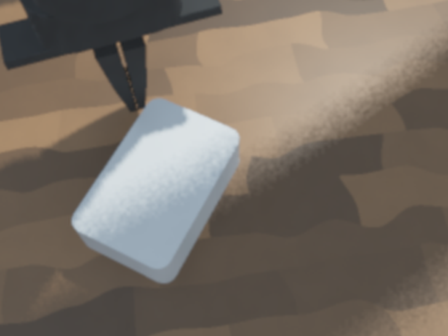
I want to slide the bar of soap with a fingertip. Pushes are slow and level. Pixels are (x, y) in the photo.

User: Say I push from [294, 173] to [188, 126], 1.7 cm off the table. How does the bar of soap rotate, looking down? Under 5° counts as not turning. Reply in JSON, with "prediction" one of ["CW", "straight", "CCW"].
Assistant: {"prediction": "CCW"}
